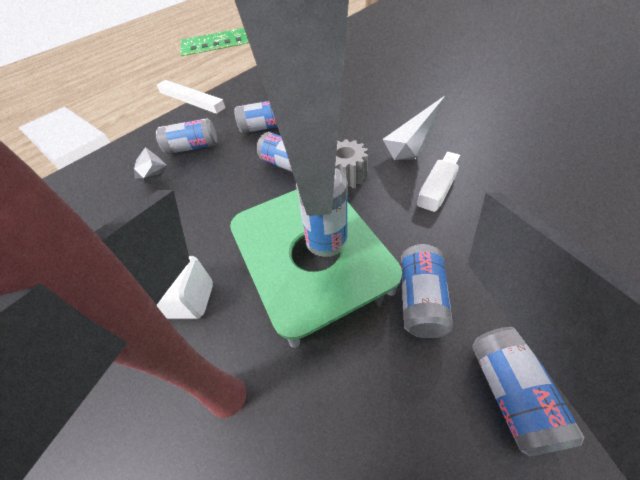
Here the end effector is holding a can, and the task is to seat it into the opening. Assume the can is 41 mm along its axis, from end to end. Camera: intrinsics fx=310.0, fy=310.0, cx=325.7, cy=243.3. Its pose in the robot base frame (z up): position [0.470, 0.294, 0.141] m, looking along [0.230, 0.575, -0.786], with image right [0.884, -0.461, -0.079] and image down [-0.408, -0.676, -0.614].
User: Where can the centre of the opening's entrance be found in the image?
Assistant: (315, 249)
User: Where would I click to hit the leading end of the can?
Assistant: (326, 242)
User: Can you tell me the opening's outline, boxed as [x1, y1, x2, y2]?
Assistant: [290, 230, 340, 270]
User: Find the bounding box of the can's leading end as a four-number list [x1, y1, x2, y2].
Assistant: [310, 229, 343, 255]
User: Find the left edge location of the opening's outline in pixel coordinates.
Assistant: (290, 253)
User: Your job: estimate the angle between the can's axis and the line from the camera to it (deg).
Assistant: 37
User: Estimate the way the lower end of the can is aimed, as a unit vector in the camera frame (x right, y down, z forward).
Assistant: [0.06, 0.60, 0.80]
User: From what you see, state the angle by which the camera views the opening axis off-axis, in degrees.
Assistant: 38
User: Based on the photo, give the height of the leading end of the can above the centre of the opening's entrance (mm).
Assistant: 5
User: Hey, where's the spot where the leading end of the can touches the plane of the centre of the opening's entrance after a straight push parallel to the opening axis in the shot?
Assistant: (327, 248)
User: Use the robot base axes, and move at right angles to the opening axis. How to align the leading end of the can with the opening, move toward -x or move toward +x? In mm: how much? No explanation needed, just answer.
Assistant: 6 mm -x
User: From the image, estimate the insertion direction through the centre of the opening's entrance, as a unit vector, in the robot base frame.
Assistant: [0.00, 0.00, -1.00]
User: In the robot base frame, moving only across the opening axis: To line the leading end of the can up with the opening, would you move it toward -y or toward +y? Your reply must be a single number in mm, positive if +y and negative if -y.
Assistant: 3
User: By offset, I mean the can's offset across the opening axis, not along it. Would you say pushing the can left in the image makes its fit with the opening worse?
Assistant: No
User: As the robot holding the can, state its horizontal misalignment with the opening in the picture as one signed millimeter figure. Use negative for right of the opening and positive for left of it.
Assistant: -6 mm
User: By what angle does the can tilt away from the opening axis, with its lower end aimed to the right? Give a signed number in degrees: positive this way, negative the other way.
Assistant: -1
